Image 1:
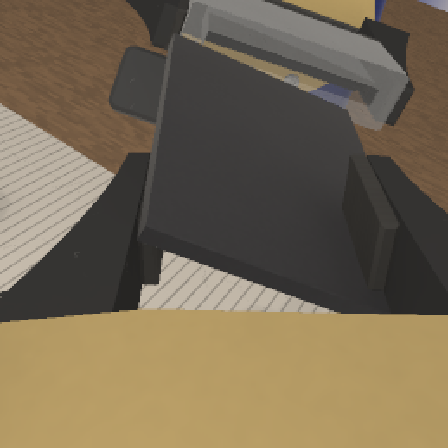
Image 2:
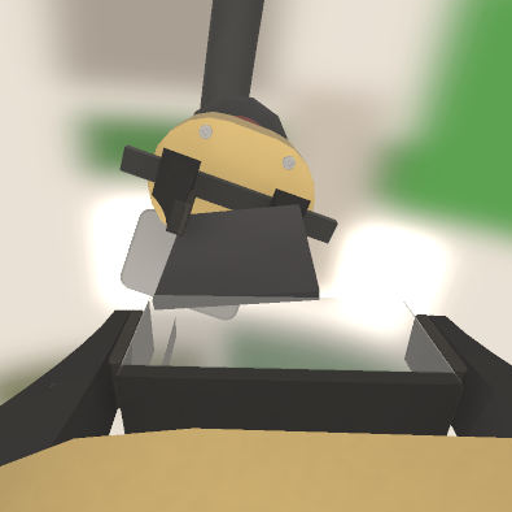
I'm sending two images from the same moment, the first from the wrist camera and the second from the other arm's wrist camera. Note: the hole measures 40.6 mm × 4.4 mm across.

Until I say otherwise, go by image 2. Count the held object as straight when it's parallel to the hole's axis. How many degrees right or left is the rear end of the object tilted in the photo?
2° right.

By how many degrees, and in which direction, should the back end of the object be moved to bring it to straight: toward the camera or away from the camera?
5°, away from the camera

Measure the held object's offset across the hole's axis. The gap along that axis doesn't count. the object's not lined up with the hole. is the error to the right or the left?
to the left
